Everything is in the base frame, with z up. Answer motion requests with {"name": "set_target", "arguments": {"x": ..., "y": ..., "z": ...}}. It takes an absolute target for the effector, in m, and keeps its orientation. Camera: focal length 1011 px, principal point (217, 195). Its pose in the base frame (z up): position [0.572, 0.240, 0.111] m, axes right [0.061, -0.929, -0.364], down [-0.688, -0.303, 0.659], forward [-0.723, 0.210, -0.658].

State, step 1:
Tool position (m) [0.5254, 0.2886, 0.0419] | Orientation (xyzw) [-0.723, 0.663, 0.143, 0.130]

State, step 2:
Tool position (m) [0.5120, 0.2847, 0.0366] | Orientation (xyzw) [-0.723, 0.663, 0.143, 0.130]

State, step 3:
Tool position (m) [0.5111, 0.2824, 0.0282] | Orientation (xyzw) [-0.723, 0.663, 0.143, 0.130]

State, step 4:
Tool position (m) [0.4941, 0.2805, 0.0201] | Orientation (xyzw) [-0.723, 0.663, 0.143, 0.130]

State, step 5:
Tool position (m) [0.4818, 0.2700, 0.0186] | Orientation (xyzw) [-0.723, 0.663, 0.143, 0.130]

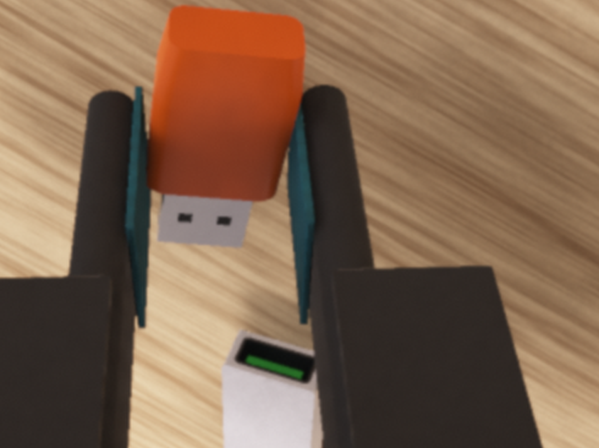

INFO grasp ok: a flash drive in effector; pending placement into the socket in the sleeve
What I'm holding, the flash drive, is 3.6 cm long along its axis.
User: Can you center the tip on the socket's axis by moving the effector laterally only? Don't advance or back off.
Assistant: {"name": "set_target", "arguments": {"x": 0.4826, "y": 0.2607, "z": 0.0107}}

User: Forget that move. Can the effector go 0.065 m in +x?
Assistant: {"name": "set_target", "arguments": {"x": 0.5468, "y": 0.2700, "z": 0.0186}}

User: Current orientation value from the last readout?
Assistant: [-0.723, 0.663, 0.143, 0.130]
